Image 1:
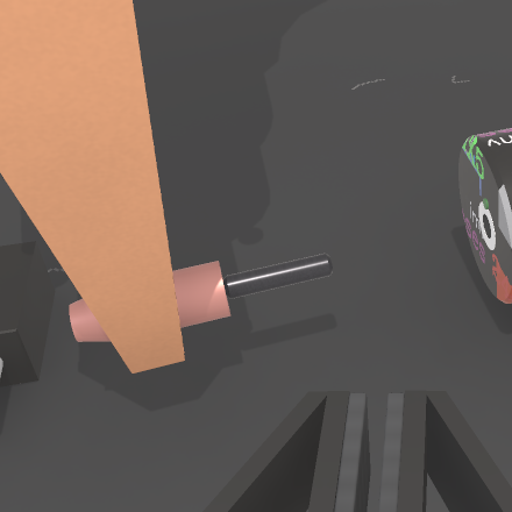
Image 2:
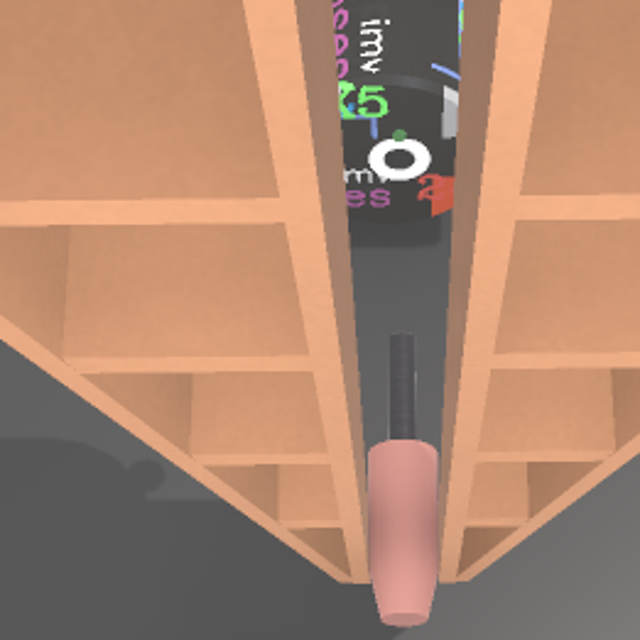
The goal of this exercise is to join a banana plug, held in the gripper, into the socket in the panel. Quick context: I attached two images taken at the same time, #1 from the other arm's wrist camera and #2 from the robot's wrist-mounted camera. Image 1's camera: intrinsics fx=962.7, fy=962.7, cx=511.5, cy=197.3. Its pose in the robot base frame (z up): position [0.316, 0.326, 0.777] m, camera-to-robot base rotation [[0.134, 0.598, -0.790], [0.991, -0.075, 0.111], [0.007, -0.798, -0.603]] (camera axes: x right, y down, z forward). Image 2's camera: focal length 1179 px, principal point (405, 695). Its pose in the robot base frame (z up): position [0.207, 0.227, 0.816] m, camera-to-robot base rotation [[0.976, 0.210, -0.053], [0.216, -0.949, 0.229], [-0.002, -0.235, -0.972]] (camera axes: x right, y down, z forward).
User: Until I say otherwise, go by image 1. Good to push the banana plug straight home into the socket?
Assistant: Yes. It's lined up and straight, so push it straight in.
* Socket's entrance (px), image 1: (487, 226)
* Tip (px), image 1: (331, 263)
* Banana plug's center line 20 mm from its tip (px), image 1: (212, 291)
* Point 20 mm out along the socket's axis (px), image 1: (379, 251)
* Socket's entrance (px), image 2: (399, 159)
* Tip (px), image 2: (401, 336)
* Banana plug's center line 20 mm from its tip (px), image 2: (402, 468)
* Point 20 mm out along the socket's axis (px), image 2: (400, 280)
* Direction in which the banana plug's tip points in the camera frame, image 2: [-0.01, -0.97, 0.24]
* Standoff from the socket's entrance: 29 mm
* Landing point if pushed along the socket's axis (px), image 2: (399, 160)
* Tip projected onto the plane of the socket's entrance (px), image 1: (487, 227)
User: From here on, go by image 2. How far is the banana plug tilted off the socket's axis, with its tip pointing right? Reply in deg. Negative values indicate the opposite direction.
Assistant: 0
